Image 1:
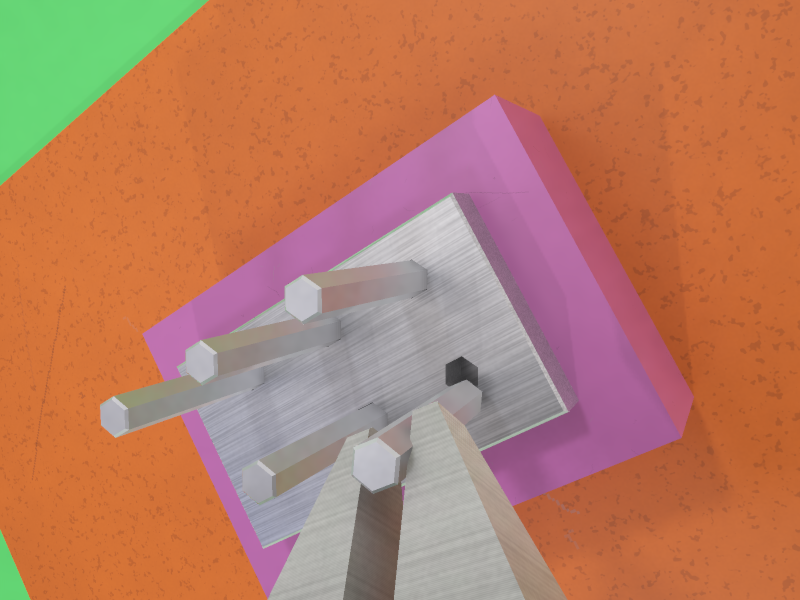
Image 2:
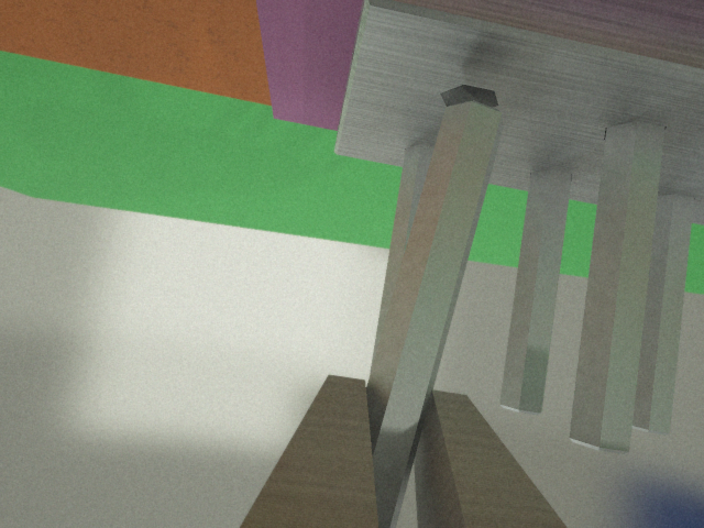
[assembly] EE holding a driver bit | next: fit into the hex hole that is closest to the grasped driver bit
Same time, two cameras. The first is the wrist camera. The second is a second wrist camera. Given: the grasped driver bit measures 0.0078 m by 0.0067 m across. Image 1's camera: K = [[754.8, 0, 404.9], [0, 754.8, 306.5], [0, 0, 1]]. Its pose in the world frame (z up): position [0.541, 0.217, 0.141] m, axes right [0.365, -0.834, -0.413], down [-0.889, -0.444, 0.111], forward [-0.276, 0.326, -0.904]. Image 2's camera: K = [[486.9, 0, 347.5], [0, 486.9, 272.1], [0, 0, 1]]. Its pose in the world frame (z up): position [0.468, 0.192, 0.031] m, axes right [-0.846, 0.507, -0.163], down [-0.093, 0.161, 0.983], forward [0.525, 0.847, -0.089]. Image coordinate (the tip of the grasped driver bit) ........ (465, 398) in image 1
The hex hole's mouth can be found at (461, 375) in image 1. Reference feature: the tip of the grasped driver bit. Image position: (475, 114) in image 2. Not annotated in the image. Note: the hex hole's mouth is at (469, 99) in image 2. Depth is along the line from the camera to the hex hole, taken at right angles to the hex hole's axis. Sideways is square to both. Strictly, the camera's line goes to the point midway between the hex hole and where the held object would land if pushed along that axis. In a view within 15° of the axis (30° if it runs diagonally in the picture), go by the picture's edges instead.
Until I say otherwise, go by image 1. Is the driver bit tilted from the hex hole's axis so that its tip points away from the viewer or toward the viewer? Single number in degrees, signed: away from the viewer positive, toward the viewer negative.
7

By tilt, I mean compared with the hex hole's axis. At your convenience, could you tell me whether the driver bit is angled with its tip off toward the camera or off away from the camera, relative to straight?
Away

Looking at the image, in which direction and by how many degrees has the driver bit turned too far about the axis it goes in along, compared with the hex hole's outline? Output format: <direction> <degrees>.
clockwise 4

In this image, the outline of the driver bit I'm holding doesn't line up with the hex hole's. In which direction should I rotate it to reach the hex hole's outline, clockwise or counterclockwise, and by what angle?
Counterclockwise, 4°.
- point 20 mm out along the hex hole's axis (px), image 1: (422, 397)
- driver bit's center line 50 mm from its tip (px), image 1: (377, 464)
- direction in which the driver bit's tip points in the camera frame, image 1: [0.31, -0.06, 0.95]
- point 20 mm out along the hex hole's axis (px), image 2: (447, 247)
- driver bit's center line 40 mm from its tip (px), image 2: (387, 435)
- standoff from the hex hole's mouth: 3.9 mm
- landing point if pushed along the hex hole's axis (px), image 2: (480, 84)
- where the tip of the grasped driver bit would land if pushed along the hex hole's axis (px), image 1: (471, 394)
